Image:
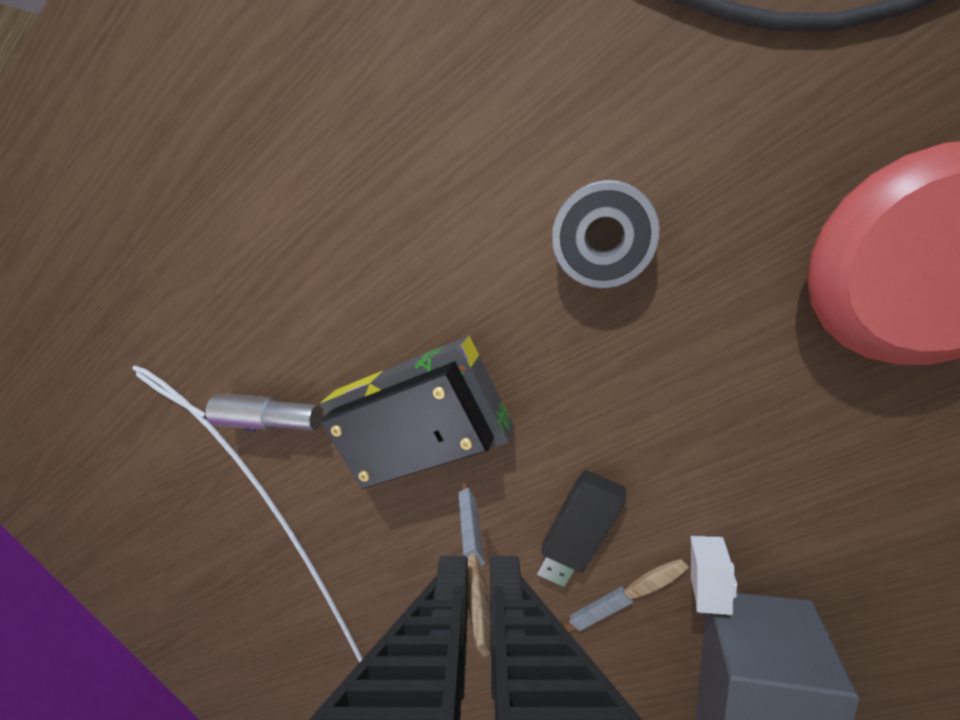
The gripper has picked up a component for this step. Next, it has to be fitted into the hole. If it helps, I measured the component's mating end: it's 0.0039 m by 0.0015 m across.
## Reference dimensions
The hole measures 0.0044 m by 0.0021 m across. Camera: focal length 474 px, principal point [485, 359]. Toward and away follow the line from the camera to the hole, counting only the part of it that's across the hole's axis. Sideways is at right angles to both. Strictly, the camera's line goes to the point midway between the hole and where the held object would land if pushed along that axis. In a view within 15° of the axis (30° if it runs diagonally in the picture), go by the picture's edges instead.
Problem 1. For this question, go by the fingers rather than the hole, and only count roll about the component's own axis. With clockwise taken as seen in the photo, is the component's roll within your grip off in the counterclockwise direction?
Yes
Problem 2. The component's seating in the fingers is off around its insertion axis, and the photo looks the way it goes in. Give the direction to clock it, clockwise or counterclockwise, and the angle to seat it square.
clockwise, 27°
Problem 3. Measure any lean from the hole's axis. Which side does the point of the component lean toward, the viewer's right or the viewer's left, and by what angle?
The viewer's left, 16°
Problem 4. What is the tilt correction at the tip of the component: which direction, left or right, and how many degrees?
Right, 16°
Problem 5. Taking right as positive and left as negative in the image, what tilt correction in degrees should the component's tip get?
16°
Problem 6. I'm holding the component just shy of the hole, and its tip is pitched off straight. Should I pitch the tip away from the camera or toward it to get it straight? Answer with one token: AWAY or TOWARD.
TOWARD
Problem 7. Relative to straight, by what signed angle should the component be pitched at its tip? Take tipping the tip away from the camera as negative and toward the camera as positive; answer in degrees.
+10°
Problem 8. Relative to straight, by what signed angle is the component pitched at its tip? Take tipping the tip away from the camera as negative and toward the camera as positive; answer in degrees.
-10°
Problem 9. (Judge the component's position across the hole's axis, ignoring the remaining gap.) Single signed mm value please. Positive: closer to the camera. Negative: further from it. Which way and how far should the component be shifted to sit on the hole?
13.3
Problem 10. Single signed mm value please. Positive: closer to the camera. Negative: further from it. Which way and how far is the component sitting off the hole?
-13.3
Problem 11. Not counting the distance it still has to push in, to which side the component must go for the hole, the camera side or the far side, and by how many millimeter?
To the camera side, 13.3 mm.
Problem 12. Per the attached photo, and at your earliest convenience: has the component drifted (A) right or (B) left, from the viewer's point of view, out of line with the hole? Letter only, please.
A
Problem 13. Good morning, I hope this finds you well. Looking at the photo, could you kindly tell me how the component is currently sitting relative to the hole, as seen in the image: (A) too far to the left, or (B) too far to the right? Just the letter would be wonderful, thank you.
B
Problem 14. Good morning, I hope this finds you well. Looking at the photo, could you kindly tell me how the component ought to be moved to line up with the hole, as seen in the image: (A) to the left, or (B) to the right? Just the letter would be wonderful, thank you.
A
